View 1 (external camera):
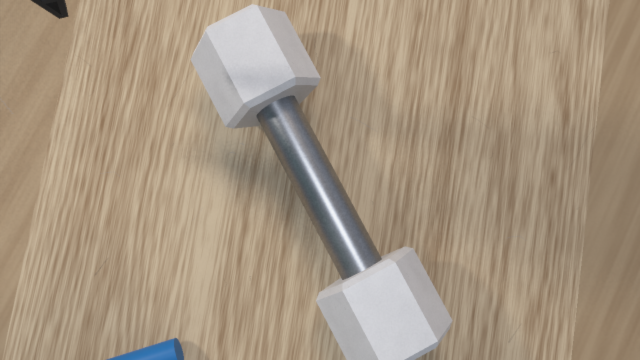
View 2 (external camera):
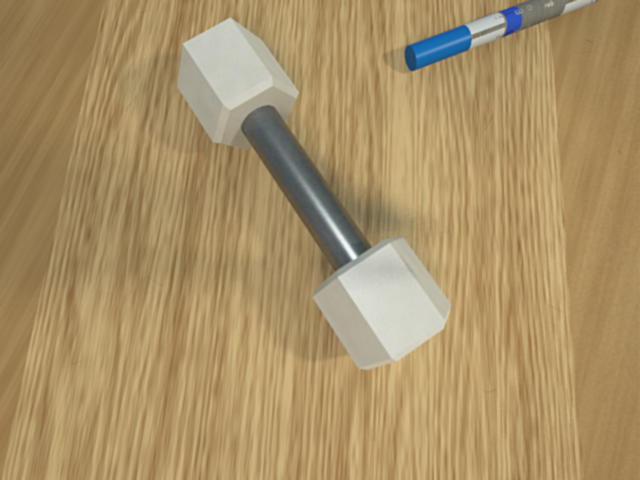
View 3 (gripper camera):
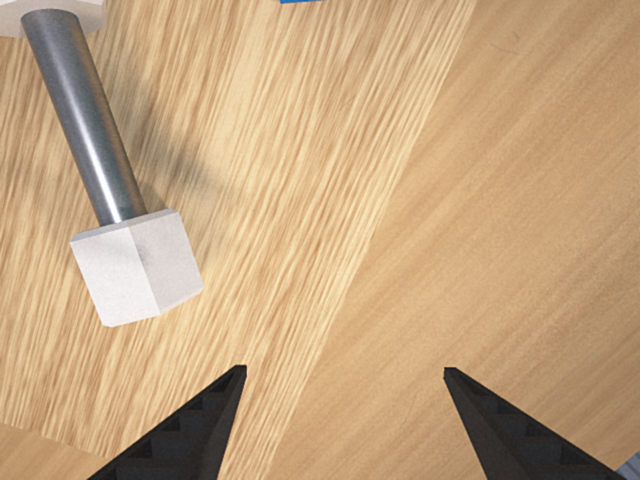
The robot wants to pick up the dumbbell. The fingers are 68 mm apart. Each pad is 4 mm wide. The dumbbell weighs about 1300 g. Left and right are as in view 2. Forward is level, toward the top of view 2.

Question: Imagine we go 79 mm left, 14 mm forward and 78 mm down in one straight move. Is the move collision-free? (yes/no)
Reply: no
